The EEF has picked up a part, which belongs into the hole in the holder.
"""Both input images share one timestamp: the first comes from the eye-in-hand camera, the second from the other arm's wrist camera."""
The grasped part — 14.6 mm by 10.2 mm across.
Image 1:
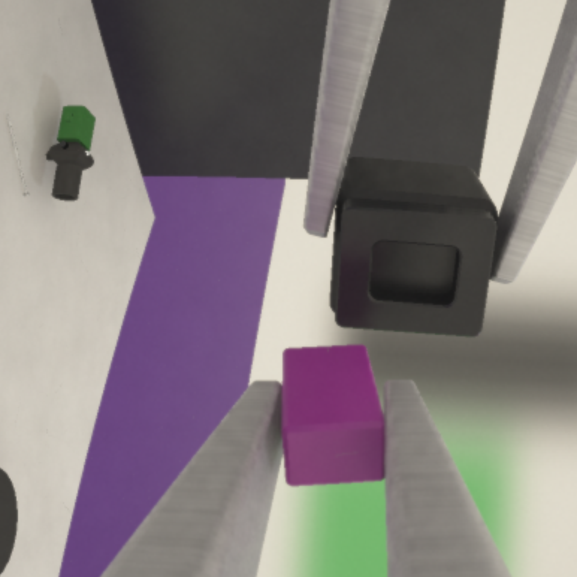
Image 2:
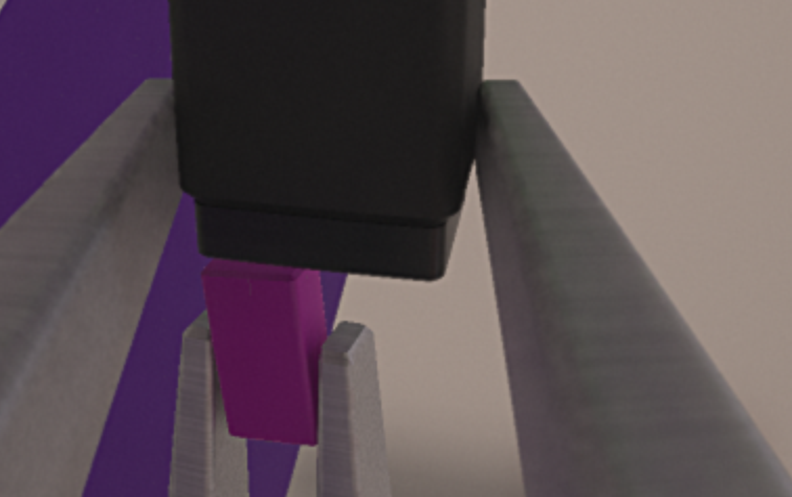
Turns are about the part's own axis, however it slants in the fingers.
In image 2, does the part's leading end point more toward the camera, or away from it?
Toward
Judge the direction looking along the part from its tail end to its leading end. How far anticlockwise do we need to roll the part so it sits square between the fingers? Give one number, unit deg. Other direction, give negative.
-0.2
